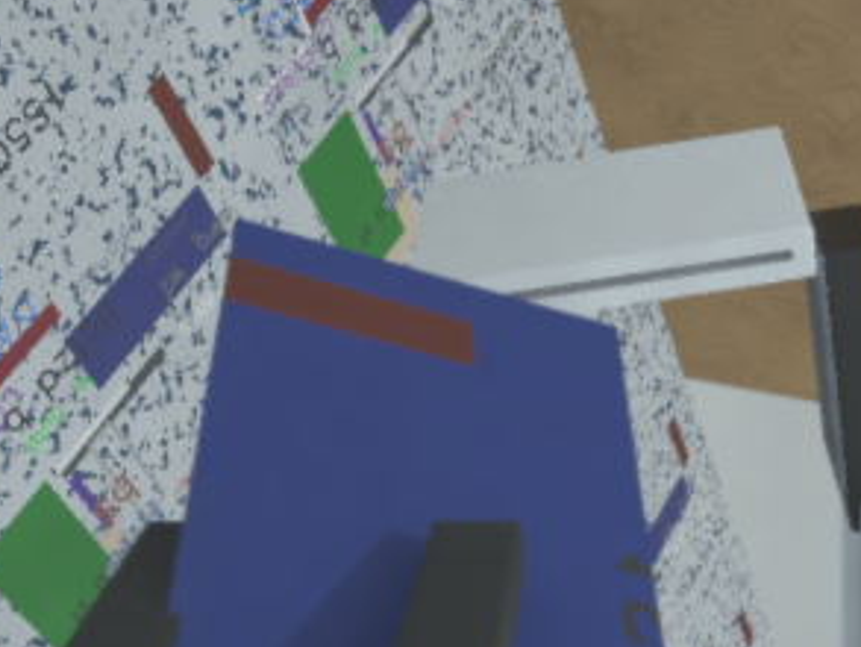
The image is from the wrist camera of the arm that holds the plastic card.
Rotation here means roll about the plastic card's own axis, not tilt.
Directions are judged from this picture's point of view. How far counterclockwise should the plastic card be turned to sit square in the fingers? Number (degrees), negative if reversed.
23

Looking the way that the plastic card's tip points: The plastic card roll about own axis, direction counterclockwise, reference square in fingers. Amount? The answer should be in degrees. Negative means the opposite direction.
-23

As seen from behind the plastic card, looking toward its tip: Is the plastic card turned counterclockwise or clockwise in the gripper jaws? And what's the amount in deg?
clockwise, 23 deg

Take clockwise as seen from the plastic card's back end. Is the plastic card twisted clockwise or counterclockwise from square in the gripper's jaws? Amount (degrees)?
clockwise, 23 deg
